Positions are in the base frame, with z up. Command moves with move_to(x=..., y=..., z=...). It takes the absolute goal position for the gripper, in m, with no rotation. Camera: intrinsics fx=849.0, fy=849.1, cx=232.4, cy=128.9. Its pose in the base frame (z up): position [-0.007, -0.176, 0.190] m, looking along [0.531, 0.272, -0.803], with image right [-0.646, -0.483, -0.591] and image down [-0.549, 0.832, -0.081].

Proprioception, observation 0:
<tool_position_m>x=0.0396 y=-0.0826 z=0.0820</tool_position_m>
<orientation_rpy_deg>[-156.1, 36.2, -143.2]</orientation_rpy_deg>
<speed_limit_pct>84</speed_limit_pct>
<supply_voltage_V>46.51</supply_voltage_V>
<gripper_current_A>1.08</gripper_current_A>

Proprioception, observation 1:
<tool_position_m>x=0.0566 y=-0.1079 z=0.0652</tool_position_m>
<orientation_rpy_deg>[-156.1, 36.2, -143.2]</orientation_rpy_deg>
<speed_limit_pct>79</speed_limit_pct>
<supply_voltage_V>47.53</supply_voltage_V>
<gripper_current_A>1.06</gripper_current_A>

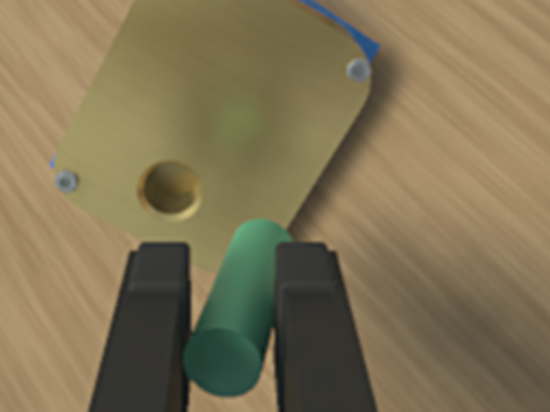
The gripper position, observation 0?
x=0.0396 y=-0.0826 z=0.0820
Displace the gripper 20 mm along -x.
move_to(x=0.0366, y=-0.1079, z=0.0652)
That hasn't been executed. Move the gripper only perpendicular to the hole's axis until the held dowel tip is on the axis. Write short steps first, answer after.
Now at x=0.0566 y=-0.1079 z=0.0652
Move by x=0.0138 y=0.0107 z=0.0126
x: 0.0566 + 0.0138 = 0.0704
y: -0.1079 + 0.0107 = -0.0972
z: 0.0652 + 0.0126 = 0.0778
Final answer: move_to(x=0.0704, y=-0.0972, z=0.0778)
